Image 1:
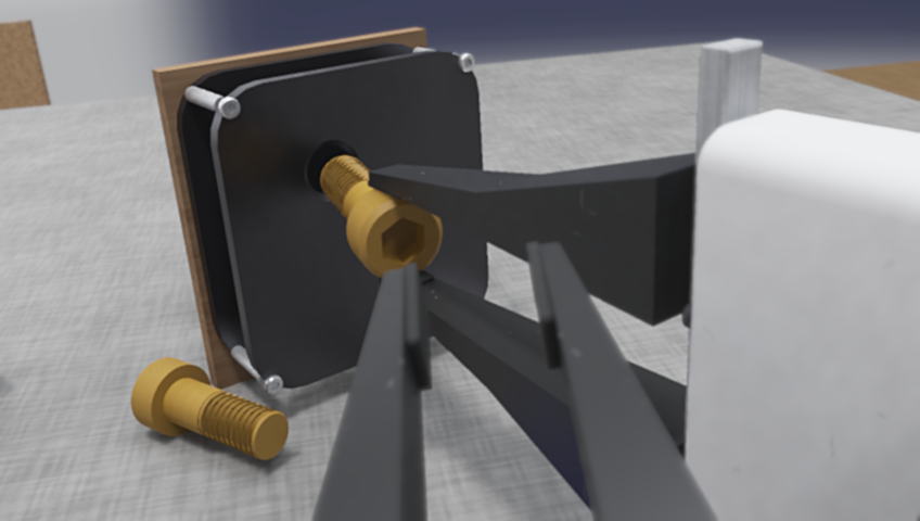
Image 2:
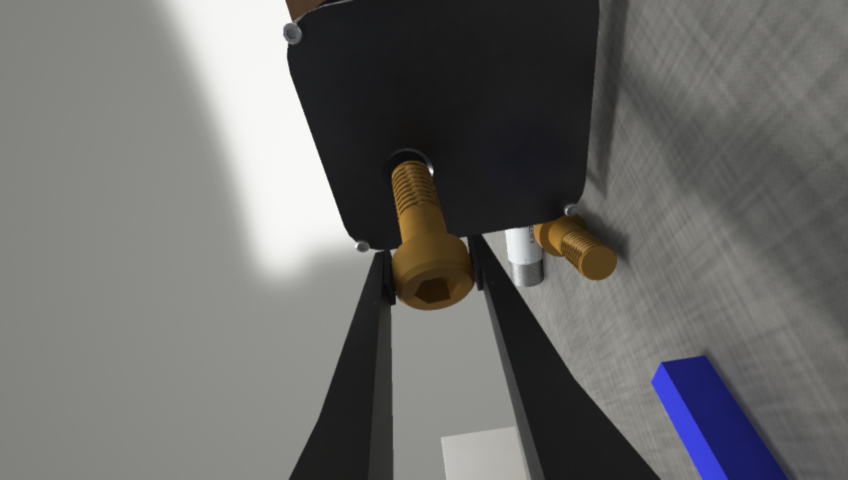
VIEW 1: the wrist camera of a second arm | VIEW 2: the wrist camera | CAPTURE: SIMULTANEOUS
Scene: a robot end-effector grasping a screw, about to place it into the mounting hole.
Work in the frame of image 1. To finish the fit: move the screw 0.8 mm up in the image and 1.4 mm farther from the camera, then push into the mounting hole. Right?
Not yet. That move goes the wrong way. Tilt the screw's rear end 10° up in the image and 8° farther from the camera, pivoting on its tip. Move the screw 0.8 mm up in the image and 1.4 mm closer to the camera. Then slide it straight in.
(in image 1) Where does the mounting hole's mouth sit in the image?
[332, 170]
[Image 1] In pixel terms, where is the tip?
[342, 178]
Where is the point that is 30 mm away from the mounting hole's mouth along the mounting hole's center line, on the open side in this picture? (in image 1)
[380, 190]
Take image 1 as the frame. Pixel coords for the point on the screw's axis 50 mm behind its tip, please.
[396, 234]
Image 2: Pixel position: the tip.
[411, 175]
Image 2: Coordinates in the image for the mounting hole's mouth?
[407, 172]
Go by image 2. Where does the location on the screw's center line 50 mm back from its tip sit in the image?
[433, 275]
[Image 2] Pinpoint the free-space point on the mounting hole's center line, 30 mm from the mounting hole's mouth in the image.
[409, 211]
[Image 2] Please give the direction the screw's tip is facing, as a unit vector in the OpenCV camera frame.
[-0.16, -0.73, 0.67]
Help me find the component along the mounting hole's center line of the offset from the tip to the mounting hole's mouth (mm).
5.2 mm
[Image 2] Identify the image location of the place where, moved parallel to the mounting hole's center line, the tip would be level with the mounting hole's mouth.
[410, 170]
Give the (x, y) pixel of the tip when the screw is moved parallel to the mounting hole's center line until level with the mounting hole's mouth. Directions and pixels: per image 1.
[335, 174]
